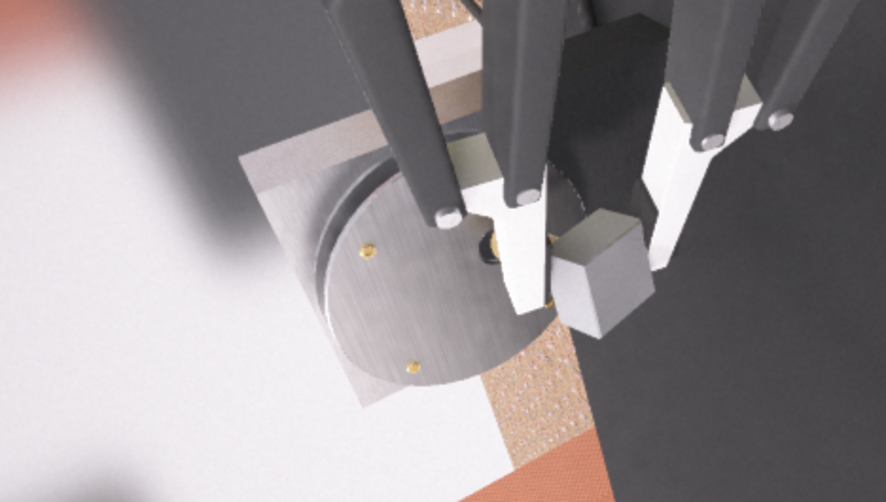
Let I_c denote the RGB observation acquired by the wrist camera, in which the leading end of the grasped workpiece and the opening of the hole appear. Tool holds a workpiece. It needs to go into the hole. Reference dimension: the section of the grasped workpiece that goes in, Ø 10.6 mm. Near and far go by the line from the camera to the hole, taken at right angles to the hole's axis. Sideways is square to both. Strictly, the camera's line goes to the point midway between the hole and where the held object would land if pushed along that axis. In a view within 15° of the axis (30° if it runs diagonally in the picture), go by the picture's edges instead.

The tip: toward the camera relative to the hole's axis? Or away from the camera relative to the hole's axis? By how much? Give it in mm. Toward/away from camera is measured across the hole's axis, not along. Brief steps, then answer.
Tip at (505, 240), hole at (498, 245)
Gap along the axis ≈ 6.2 mm
Pushed straight in, it lands at (496, 229)
Its miss has a component of 13.4 px toward the camera
Scale that way ≈ 2.63 px/mm
Offset = 13.4 / 2.63 = 5.1 mm
Answer: toward, 5.1 mm
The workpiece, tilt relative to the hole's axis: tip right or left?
left
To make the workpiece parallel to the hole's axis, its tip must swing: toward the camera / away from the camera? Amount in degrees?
toward, 4 deg
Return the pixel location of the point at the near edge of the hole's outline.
(488, 233)
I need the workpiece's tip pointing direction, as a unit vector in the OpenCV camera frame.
[-0.70, -0.29, 0.66]
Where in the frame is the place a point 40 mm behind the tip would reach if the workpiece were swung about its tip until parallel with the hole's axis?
(578, 323)
